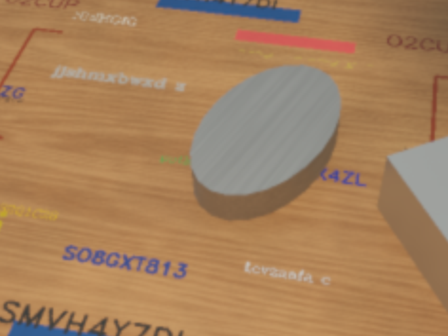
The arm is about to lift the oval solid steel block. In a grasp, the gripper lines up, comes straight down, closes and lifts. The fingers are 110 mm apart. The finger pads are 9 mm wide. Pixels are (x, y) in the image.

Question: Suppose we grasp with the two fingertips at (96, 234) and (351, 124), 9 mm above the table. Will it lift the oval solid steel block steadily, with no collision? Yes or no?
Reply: No
